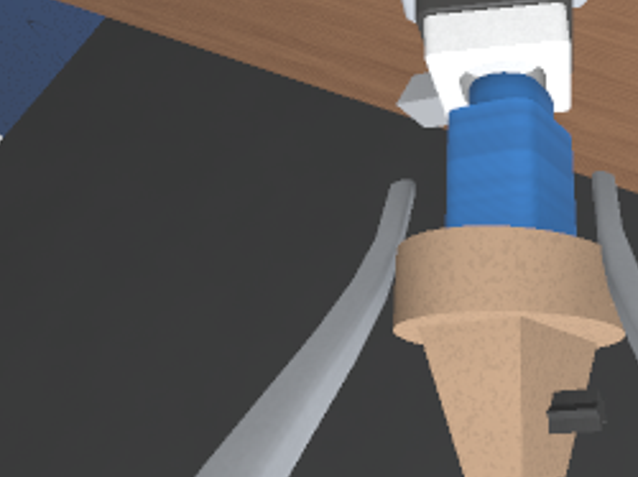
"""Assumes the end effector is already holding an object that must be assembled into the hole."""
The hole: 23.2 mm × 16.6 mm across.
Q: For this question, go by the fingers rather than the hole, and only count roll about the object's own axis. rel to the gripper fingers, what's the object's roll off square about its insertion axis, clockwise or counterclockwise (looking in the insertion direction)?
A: counterclockwise
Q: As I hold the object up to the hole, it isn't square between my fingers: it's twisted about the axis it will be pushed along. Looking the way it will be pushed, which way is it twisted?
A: Counterclockwise
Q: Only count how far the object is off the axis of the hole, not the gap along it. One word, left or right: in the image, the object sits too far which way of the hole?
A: right
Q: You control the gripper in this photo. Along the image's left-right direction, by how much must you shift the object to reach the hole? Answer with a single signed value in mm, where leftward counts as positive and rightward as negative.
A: +1.4 mm
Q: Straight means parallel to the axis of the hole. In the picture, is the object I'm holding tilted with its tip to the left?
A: No
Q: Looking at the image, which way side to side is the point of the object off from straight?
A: Right
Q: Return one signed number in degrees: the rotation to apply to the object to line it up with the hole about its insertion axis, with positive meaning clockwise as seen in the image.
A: 19.3
